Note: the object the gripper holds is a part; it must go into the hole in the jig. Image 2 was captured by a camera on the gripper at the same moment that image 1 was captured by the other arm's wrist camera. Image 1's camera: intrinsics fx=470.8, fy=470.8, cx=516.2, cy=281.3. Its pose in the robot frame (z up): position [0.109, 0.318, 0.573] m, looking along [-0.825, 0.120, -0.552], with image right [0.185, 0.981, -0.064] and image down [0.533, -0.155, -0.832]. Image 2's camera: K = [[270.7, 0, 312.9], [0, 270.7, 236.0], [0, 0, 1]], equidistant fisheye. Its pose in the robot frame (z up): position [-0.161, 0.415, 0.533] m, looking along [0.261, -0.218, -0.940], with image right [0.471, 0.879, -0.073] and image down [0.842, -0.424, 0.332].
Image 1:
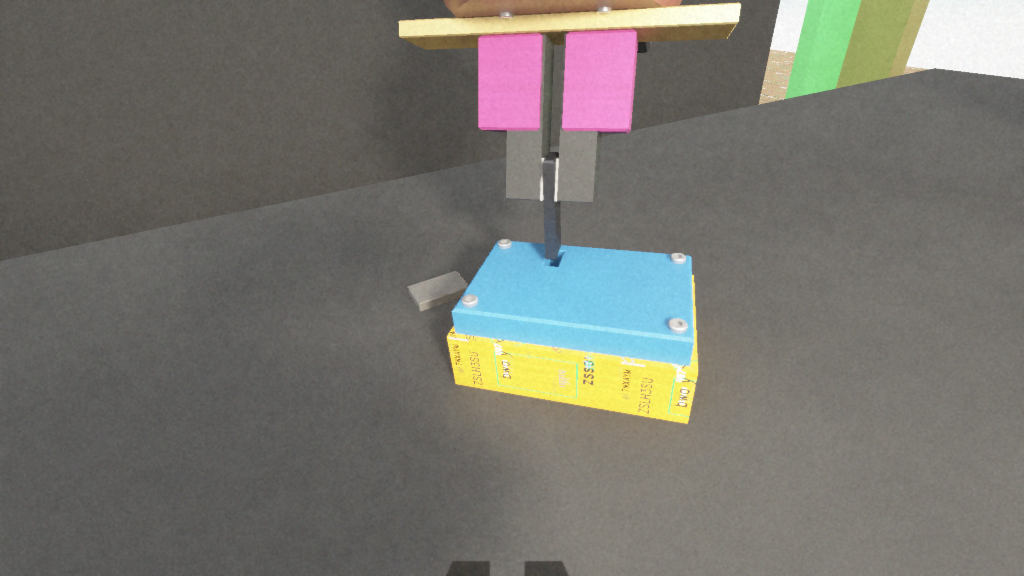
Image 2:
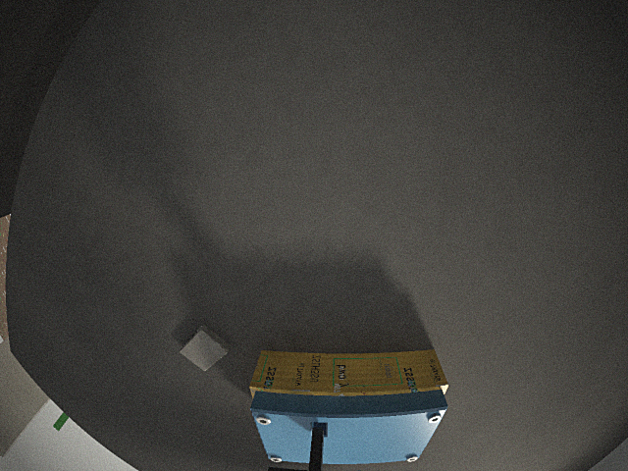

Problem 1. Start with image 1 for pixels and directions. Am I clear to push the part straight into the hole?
Yes. It's lined up and straight, so slide it straight in.
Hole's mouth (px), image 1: (553, 257)
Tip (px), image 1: (553, 253)
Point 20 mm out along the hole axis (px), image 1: (552, 215)
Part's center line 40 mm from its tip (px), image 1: (551, 163)
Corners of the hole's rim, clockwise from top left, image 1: (549, 249), (563, 250), (557, 266), (542, 264)
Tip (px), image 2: (318, 432)
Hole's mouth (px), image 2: (319, 429)
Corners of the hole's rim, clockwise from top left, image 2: (311, 422), (326, 423), (326, 436), (312, 436)
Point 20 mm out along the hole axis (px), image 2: (316, 468)
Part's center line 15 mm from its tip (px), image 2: (316, 460)
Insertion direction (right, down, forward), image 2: [0.07, -0.33, 0.94]
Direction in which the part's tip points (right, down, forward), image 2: [0.07, -0.32, 0.94]
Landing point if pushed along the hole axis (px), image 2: (318, 429)
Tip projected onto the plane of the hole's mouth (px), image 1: (553, 257)
